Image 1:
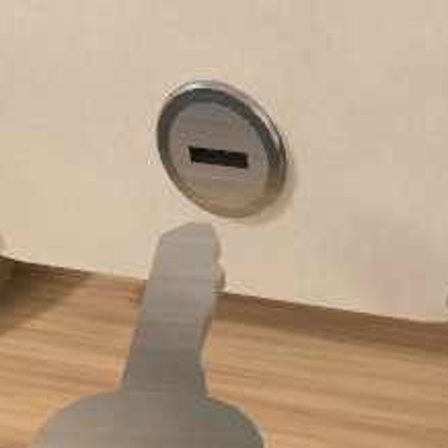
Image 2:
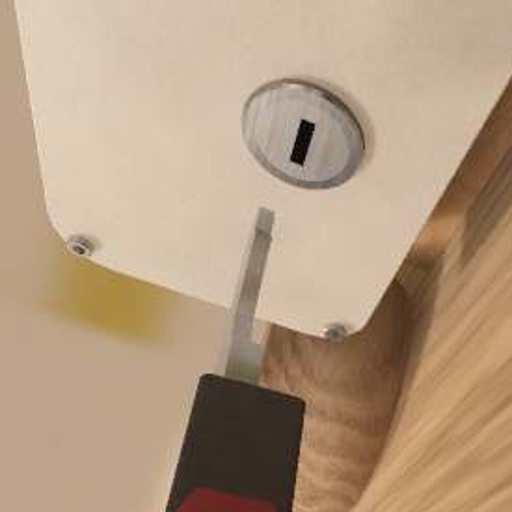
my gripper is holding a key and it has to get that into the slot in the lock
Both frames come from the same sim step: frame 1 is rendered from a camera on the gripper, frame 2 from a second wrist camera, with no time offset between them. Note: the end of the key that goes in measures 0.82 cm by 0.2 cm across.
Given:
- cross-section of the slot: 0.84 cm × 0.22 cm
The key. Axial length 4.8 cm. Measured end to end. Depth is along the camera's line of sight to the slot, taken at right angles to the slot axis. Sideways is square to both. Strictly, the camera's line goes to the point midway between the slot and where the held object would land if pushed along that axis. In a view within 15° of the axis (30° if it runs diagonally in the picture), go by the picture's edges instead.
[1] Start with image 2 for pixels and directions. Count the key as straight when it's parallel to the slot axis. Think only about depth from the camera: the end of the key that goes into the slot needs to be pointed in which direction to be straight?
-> Toward the camera
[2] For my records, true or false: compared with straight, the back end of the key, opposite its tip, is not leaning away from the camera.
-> True
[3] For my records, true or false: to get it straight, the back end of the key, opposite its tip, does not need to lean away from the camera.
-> False
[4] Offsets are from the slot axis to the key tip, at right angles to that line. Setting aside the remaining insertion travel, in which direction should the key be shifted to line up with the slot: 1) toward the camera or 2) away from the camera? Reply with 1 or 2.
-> 2
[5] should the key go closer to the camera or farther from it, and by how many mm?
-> farther from the camera, 5.8 mm
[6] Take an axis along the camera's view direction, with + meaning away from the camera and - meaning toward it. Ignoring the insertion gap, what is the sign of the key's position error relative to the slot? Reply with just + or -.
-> -
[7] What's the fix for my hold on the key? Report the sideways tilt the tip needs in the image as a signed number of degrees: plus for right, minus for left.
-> 2°
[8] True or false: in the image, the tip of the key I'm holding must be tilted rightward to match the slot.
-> True
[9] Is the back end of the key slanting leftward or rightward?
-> It slants rightward.
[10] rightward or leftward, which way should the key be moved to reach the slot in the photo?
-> rightward
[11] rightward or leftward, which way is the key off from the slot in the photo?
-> leftward
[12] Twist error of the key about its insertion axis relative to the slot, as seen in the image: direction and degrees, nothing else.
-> clockwise 5°
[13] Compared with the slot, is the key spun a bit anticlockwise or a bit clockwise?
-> clockwise
